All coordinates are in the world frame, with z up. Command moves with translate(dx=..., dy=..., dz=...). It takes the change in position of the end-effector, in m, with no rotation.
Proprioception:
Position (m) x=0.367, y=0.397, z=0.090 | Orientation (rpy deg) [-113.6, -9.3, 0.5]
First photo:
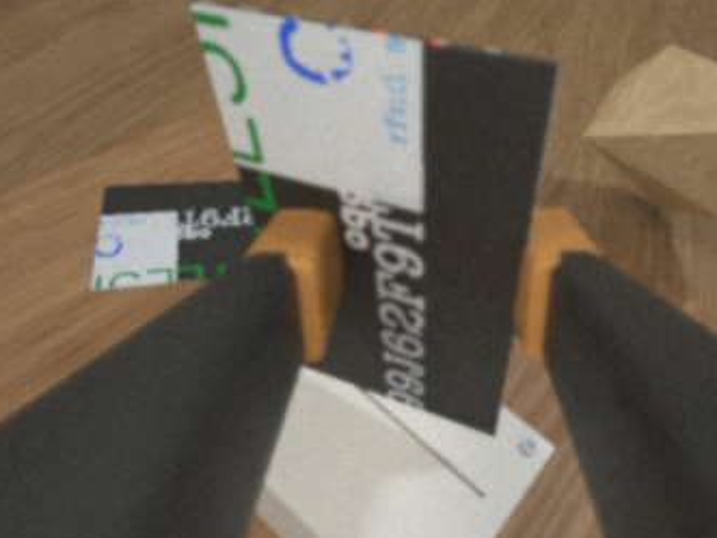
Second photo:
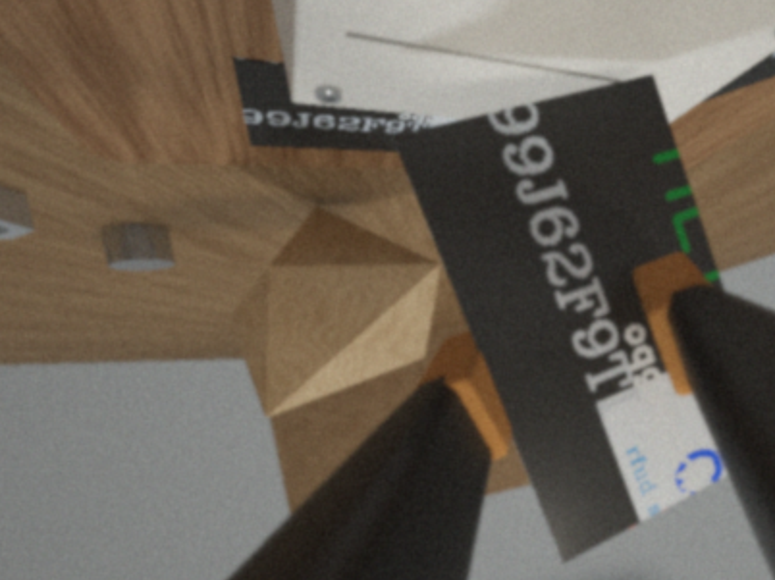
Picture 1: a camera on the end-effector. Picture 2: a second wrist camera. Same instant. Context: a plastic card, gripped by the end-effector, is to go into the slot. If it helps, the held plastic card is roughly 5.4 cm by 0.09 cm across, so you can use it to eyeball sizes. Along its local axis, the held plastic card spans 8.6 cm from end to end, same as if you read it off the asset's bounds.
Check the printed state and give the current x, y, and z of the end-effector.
x=0.367, y=0.397, z=0.090
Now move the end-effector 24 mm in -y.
translate(dx=0.000, dy=-0.024, dz=0.000)
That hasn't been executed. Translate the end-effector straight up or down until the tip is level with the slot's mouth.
translate(dx=0.000, dy=0.000, dz=-0.007)
